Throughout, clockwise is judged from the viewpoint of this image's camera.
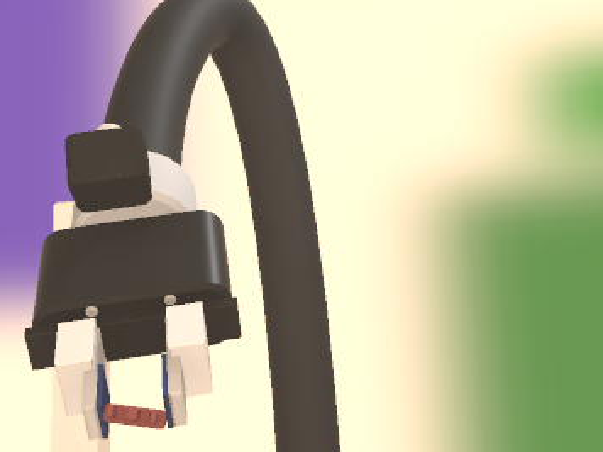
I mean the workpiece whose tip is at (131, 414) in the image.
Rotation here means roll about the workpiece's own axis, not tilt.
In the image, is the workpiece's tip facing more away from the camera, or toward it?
Toward

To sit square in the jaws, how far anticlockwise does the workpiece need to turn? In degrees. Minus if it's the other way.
+16
